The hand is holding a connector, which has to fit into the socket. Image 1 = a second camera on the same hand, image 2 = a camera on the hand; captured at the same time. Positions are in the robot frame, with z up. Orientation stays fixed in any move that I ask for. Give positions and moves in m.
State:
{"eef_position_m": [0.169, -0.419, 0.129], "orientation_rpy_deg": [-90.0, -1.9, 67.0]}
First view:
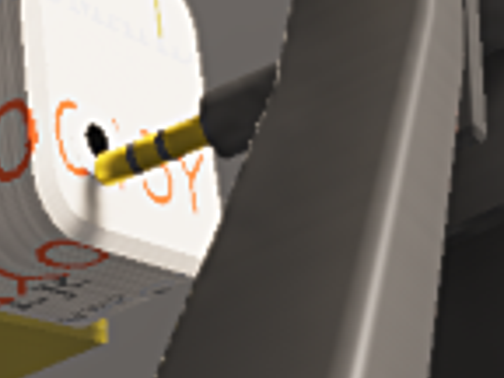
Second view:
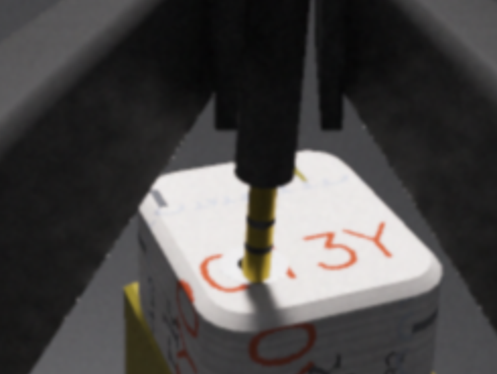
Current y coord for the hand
-0.419 m
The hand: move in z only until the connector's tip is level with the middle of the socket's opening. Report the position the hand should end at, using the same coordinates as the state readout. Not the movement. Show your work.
Now at [0.169, -0.419, 0.129]
Move by [0.000, 0.000, -0.001]
x: 0.169 + 0.000 = 0.169
y: -0.419 + 0.000 = -0.419
z: 0.129 - 0.001 = 0.128
=> [0.169, -0.419, 0.128]
